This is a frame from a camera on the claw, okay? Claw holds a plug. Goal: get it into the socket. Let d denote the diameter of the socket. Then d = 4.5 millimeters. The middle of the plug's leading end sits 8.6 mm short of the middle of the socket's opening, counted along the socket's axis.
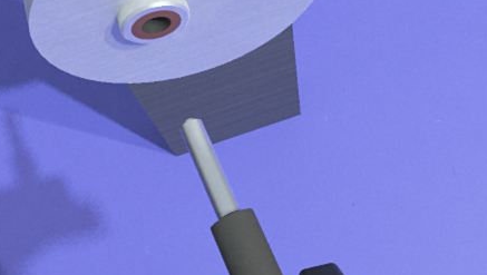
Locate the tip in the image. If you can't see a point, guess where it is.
(189, 122)
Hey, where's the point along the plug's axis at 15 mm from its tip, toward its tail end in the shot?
(224, 202)
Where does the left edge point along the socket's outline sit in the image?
(141, 29)
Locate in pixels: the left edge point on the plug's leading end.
(181, 125)
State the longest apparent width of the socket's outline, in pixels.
31
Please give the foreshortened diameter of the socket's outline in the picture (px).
16
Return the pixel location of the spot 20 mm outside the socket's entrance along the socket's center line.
(192, 147)
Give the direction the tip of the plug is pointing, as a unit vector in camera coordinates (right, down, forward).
[-0.39, -0.81, 0.43]
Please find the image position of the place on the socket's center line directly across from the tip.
(171, 74)
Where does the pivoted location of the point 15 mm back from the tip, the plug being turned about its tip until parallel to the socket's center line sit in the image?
(214, 206)
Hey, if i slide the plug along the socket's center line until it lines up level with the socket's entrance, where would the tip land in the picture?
(176, 78)
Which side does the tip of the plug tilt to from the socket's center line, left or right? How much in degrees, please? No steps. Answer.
6° left
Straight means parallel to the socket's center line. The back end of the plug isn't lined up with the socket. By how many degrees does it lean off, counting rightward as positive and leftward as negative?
+6°
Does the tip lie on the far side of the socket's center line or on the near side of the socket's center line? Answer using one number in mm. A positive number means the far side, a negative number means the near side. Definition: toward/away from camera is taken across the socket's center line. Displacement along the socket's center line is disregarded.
18.9
